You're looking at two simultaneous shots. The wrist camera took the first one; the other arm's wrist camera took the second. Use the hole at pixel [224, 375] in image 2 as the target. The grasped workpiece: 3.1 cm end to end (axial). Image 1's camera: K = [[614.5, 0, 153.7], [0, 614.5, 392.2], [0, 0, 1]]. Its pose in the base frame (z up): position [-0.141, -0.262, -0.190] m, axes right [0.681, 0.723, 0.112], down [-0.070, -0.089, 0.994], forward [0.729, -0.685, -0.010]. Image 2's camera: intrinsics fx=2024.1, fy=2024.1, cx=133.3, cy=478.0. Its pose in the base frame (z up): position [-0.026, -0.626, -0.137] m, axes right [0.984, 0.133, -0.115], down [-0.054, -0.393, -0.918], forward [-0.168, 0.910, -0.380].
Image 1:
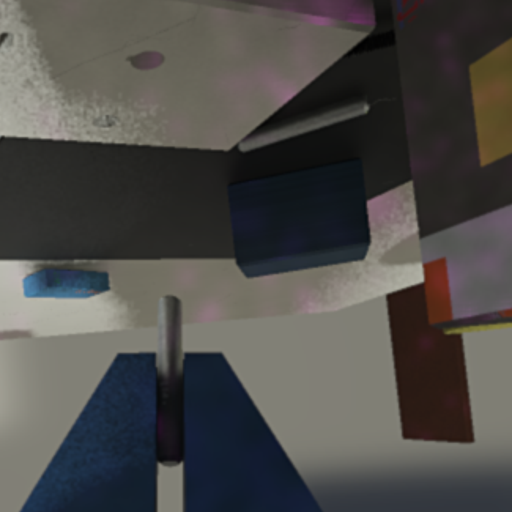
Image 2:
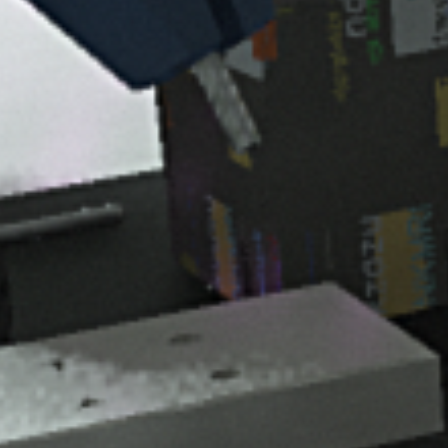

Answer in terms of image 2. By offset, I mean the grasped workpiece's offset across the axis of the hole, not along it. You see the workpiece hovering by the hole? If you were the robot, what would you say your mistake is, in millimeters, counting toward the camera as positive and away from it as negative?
-3.9 mm

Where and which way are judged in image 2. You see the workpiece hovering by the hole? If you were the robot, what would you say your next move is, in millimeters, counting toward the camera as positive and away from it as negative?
+3.9 mm

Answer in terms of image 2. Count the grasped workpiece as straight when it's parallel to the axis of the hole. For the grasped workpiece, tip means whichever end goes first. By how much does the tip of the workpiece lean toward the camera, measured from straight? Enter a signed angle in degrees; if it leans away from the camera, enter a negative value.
15°

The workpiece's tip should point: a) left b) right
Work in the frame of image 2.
a

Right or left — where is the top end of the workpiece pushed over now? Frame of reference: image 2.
It is pushed over to the left.

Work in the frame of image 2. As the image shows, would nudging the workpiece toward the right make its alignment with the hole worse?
Yes
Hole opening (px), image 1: (105, 121)
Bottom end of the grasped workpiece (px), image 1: (169, 299)
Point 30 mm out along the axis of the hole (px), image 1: (124, 287)
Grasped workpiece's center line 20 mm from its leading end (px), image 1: (170, 400)
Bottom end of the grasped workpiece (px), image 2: (250, 151)
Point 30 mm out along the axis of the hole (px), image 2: (204, 181)
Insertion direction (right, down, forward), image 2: [0.12, 0.92, 0.38]
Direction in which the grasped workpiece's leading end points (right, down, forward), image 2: [0.45, 0.89, 0.10]
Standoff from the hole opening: 32.8 mm
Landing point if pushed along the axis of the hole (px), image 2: (270, 361)
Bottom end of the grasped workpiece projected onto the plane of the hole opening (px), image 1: (149, 120)
